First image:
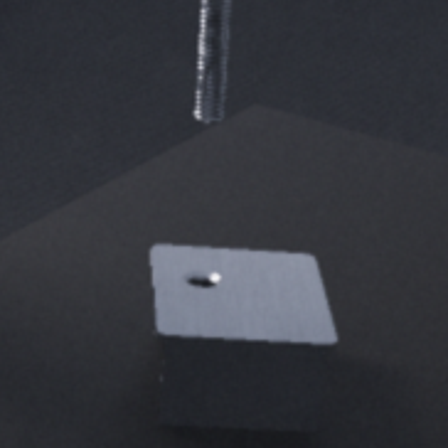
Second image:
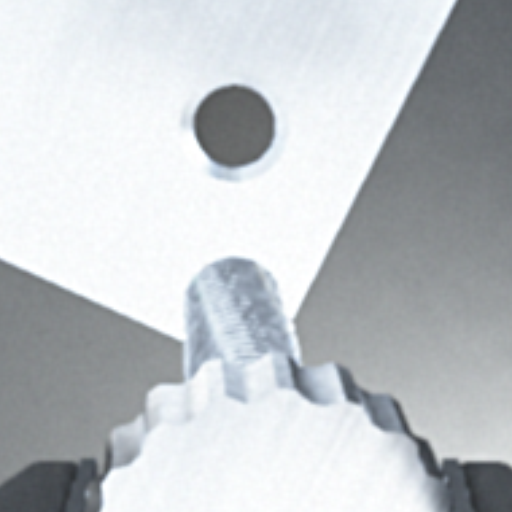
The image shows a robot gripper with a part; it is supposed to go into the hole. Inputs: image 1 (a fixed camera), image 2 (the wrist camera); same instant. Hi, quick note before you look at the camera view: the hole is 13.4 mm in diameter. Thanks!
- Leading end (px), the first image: (209, 117)
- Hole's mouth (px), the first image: (202, 279)
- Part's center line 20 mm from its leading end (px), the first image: (212, 70)
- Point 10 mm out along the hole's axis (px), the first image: (204, 258)
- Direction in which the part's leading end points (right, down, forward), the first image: [-0.09, 0.81, 0.58]
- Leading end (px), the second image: (233, 301)
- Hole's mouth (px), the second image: (234, 128)
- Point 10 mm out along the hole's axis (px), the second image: (234, 141)
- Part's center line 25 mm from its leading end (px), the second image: (243, 369)
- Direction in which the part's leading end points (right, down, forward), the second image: [-0.06, -0.32, 0.95]
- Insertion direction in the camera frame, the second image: [-0.02, -0.33, 0.94]
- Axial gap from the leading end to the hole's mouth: 72 mm
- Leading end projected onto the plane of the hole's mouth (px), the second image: (232, 170)
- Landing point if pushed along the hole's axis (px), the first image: (195, 273)
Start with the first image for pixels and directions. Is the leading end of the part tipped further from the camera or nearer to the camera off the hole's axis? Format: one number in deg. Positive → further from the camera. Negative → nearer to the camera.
1.6
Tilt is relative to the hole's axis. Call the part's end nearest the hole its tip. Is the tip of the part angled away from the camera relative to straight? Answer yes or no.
yes
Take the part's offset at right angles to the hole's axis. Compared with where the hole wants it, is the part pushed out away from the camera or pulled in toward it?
Pushed out
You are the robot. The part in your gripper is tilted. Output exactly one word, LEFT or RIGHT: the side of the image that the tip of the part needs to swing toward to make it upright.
LEFT
